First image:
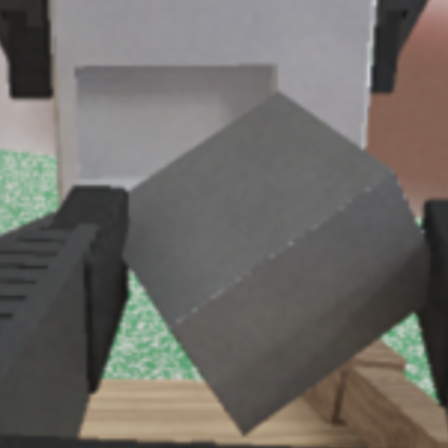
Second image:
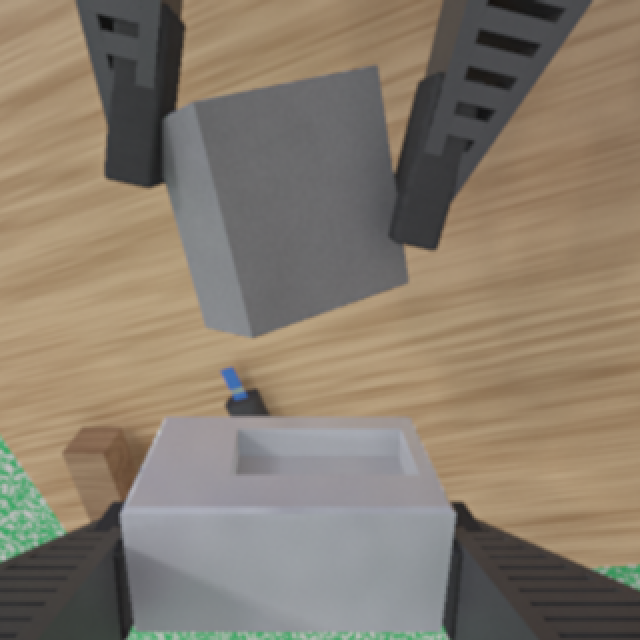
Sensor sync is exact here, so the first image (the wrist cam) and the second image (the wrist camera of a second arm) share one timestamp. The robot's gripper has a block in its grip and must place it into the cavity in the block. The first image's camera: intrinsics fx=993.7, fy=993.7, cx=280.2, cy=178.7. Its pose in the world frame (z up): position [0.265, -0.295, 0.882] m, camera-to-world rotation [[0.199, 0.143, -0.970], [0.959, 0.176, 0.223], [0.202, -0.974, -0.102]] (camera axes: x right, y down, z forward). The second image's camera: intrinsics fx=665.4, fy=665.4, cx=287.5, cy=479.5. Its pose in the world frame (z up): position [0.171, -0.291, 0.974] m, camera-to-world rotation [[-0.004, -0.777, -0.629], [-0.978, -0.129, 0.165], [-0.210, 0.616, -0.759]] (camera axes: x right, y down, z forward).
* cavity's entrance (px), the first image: [178, 128]
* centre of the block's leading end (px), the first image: [218, 201]
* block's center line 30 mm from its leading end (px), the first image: [302, 291]
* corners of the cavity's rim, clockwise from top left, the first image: [74, 66], [278, 64], [273, 185], [79, 191]
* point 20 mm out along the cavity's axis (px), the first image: [190, 168]
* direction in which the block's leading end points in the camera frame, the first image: [-0.40, -0.36, 0.84]
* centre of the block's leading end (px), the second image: [305, 306]
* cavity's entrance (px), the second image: [321, 450]
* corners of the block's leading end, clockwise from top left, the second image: [205, 328], [347, 280], [409, 283], [252, 339]
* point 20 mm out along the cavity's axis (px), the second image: [324, 350]
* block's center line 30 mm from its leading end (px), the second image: [266, 124]
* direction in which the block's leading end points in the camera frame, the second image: [0.22, 0.88, 0.42]
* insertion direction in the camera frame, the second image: [0.00, 0.90, 0.44]
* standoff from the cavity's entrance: 27.4 mm
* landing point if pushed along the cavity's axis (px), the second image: [304, 444]
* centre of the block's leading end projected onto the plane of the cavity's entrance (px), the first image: [197, 142]
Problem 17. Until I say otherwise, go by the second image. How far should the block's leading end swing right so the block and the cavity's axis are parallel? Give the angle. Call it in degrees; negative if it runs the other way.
-13
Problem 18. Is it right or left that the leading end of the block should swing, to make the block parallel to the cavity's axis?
left
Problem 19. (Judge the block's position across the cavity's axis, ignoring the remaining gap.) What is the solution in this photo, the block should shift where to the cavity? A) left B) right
B
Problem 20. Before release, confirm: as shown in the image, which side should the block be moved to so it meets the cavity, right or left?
Right
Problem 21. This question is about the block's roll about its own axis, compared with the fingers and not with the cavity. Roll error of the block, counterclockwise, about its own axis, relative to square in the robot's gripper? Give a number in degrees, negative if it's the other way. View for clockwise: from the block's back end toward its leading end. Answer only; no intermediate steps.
29
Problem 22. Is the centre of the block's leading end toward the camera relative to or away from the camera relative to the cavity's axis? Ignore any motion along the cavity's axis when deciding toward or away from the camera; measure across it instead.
away
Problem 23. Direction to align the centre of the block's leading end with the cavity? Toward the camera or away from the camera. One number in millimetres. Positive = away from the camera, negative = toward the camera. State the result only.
-2.6
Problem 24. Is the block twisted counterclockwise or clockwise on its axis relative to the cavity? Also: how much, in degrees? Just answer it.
counterclockwise, 30 degrees
